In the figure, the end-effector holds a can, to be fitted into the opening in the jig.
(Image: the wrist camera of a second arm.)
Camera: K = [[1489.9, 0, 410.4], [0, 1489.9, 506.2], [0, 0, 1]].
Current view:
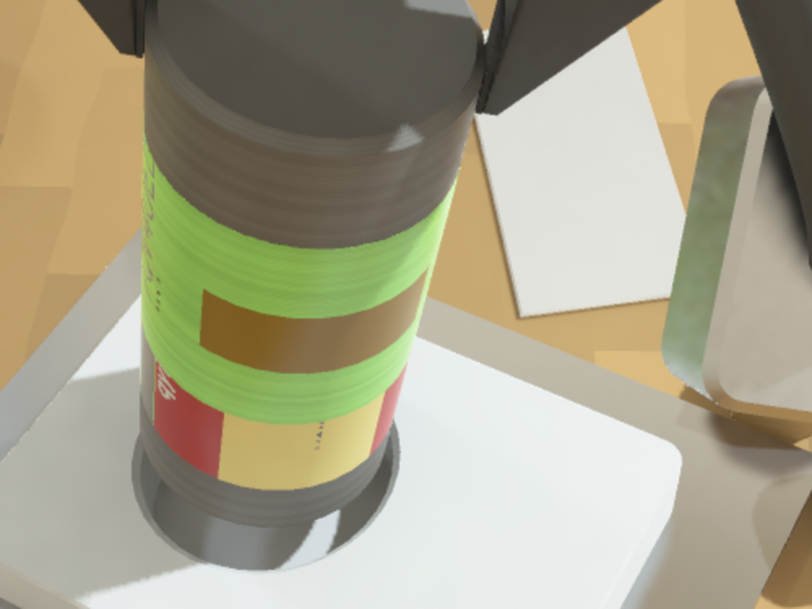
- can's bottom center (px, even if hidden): (264, 426)
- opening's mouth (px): (265, 456)
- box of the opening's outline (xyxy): [139, 356, 391, 566]
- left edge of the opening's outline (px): (140, 483)
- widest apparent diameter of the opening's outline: 255 px
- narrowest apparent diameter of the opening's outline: 208 px
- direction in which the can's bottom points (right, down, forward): [-0.16, 0.52, 0.84]
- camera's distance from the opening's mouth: 34.5 cm
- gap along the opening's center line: 5 mm
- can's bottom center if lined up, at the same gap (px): (263, 443)

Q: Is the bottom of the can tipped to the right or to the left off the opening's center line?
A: left

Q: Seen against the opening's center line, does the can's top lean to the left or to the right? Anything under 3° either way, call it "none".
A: right

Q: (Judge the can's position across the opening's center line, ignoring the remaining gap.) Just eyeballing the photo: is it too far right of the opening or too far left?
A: It's too far right.

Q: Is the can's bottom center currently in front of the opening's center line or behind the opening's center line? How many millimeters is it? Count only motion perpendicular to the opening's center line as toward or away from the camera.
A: behind, 5 mm

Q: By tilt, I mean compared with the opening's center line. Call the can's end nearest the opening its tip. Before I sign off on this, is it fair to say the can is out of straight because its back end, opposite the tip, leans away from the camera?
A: No
